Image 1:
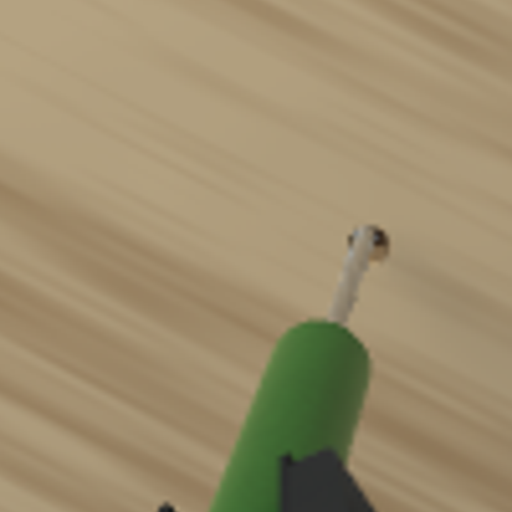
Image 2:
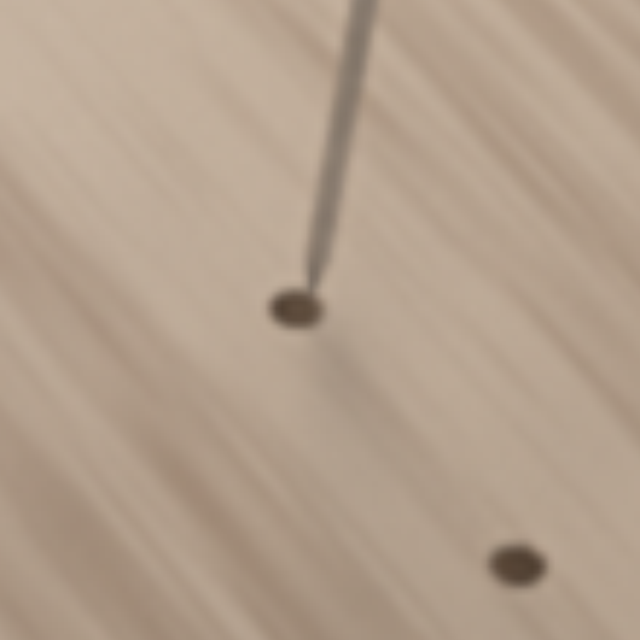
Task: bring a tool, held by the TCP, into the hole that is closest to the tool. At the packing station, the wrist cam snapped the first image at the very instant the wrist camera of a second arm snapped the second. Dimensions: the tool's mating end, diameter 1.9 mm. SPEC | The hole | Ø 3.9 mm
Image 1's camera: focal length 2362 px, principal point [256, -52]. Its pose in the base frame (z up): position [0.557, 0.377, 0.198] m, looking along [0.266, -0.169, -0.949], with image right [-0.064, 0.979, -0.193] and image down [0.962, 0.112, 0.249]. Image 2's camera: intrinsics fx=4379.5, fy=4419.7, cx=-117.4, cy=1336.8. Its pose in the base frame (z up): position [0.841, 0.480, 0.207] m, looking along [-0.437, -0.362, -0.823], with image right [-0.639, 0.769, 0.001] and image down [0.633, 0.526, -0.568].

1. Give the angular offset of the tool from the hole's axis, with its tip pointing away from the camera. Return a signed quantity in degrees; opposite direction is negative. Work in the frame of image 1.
4
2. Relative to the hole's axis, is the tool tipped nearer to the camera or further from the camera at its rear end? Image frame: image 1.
Nearer
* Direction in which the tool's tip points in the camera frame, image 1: [0.15, -0.20, 0.97]
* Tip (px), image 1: [368, 226]
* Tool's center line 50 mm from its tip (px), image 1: [295, 443]
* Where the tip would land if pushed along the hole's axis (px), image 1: [369, 226]
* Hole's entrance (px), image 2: [296, 309]
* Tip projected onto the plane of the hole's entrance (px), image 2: [311, 293]
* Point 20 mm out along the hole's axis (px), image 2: [320, 78]
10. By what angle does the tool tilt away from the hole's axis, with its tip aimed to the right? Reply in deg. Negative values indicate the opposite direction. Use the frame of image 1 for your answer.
-1
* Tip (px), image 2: [311, 291]
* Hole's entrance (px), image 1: [369, 245]
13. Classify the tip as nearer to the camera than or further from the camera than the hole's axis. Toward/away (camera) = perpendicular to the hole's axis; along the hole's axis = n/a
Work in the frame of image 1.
Nearer
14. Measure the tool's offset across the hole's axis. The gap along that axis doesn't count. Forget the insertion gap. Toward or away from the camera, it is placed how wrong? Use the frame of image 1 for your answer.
Too much toward the camera
